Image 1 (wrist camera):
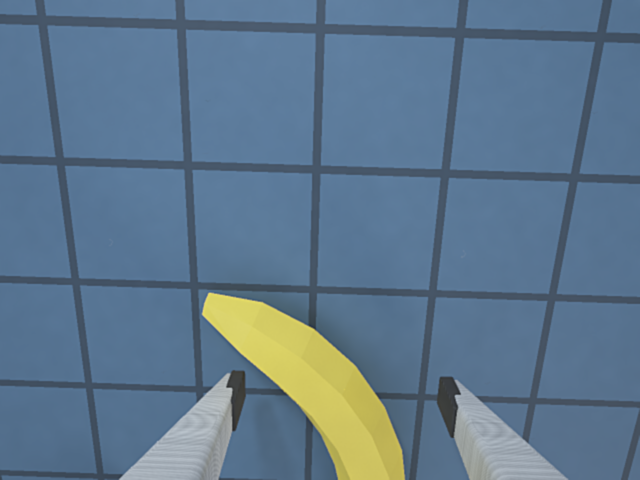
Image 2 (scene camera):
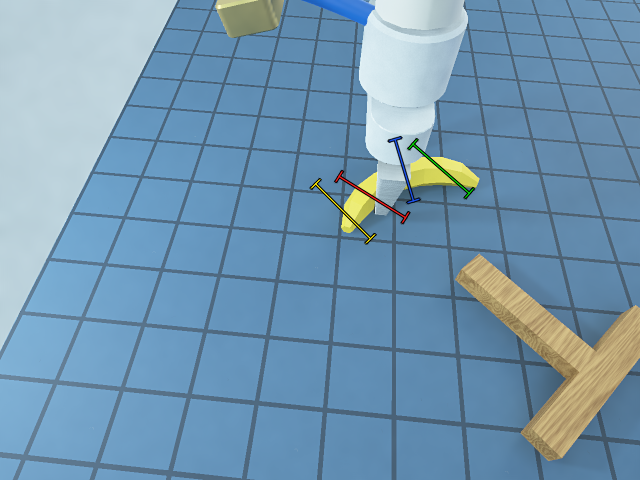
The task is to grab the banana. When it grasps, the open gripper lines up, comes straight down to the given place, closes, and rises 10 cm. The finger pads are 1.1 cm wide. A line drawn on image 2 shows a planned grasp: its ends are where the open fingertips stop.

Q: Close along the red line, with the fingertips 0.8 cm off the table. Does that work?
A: Yes.
